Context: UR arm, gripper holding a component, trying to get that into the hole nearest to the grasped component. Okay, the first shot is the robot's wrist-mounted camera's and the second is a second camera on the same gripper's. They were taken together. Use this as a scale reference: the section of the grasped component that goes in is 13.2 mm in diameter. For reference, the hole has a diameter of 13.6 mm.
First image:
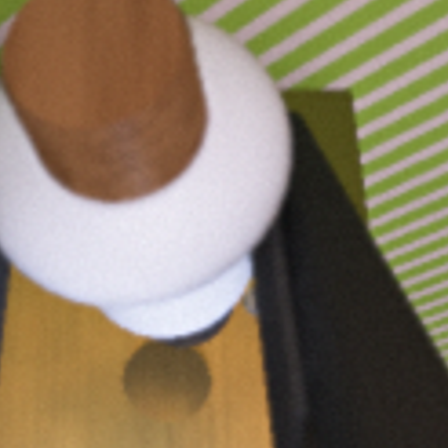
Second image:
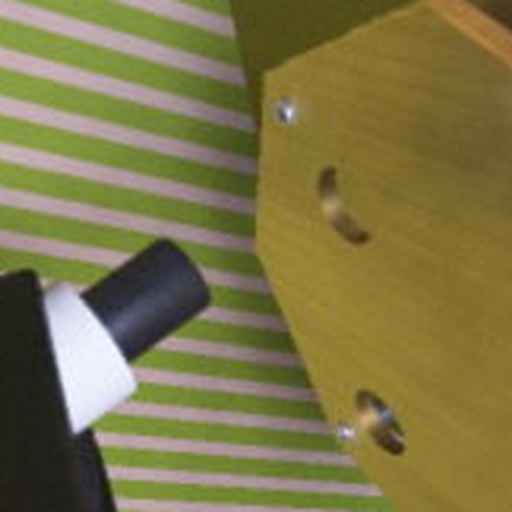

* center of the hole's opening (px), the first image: (167, 375)
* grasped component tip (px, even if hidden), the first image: (184, 298)
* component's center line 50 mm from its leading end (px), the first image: (120, 122)
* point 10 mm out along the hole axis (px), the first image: (169, 354)
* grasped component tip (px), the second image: (185, 271)
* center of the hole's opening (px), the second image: (344, 206)
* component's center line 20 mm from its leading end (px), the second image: (81, 345)
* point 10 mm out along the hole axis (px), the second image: (291, 232)
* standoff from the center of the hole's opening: 28 mm
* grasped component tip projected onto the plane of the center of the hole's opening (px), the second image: (336, 194)
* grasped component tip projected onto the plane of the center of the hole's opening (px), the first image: (177, 365)

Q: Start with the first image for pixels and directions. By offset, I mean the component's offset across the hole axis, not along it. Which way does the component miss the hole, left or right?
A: right

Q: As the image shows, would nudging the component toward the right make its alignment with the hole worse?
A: Yes

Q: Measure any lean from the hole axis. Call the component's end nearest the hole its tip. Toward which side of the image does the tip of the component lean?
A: Right

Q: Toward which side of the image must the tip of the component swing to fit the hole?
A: Left

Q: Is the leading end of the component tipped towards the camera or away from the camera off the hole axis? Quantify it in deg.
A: away, 2°

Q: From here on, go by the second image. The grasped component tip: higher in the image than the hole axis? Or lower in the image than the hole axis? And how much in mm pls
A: higher, 2 mm

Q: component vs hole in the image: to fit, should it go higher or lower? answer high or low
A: low

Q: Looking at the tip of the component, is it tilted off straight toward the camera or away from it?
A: Toward

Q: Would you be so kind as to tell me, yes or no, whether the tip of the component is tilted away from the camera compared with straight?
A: No
